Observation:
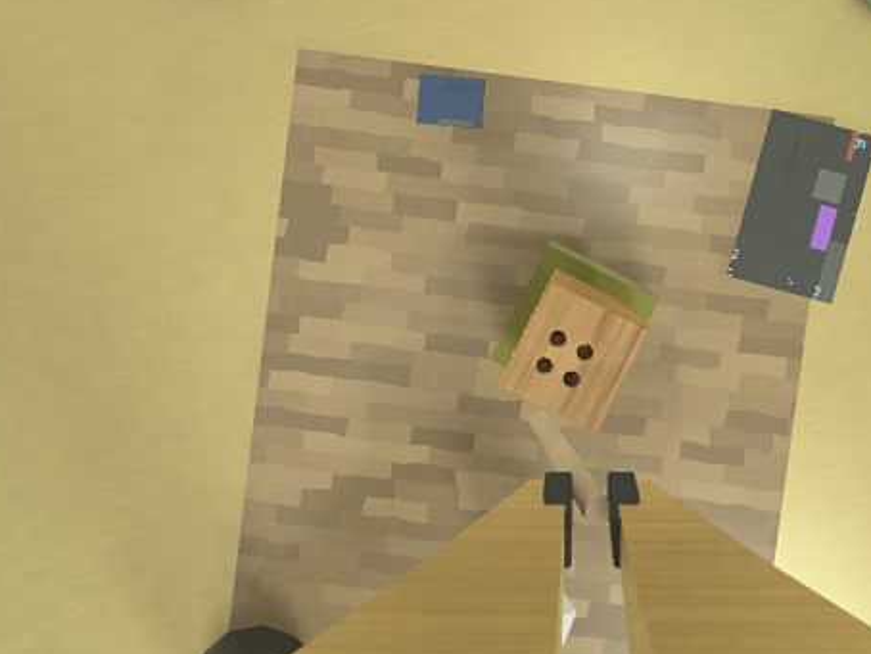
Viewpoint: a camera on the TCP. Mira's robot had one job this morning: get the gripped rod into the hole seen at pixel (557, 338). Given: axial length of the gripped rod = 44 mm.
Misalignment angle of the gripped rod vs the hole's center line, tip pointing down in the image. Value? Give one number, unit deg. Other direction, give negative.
-1

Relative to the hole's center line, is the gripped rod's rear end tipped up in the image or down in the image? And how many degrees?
Down, 1°

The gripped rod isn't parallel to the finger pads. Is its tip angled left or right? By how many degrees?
Left, 18°

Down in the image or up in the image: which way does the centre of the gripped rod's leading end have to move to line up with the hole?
Up

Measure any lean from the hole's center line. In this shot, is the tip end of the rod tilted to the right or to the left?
It's tilted to the left.
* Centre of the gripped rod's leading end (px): (539, 421)
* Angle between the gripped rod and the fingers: 18°

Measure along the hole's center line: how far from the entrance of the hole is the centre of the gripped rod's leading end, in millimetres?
Unclear from nearly end-on: about 41 to 61 mm. A side view would settle it.
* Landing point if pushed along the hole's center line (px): (548, 369)
